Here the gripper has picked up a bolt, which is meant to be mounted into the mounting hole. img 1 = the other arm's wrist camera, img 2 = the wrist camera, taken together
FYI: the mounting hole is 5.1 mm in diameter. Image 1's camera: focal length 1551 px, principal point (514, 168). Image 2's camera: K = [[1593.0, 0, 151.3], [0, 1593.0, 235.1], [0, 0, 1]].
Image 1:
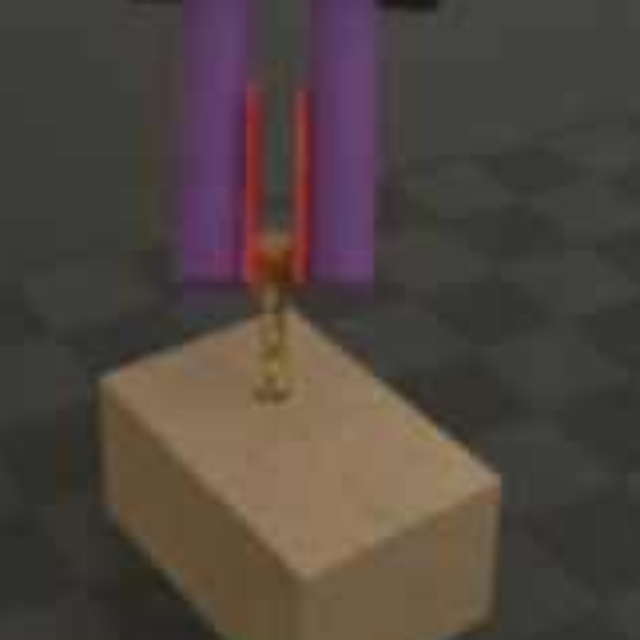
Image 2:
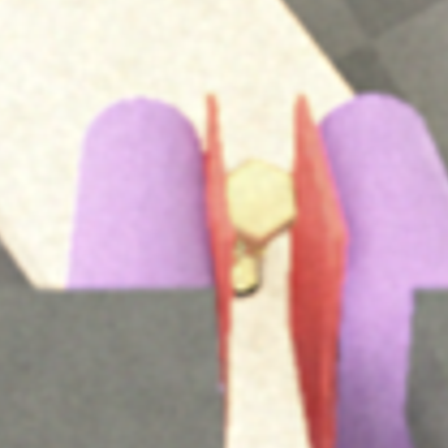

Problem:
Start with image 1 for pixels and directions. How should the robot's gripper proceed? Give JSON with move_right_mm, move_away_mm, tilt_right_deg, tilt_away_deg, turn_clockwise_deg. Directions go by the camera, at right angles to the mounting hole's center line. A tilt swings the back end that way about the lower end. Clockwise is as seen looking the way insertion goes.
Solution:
{"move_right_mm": 0.0, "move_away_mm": 0.3, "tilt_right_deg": 0, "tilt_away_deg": 0, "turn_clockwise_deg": 0}

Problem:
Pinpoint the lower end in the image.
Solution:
(273, 388)

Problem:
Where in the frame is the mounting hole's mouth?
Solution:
(273, 391)

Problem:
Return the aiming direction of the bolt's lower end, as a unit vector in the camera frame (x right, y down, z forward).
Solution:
[-0.08, 0.88, 0.47]

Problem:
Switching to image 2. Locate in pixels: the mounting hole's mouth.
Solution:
(239, 273)

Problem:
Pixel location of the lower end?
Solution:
(240, 268)

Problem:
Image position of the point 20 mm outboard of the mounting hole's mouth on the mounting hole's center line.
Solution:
(252, 224)

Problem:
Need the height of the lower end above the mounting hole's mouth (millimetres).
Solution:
0.8 mm

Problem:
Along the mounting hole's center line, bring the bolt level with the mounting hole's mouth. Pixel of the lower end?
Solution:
(239, 270)

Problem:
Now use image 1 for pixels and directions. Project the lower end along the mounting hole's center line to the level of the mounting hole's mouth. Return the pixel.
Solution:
(273, 392)

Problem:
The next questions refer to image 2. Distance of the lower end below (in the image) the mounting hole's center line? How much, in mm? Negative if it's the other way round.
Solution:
-0.3

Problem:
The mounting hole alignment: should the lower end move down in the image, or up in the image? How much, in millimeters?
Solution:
Down, 0.3 mm

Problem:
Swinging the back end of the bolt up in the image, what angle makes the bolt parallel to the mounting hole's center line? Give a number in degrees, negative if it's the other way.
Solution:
0

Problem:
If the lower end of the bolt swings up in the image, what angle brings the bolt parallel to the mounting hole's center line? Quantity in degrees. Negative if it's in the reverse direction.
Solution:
0
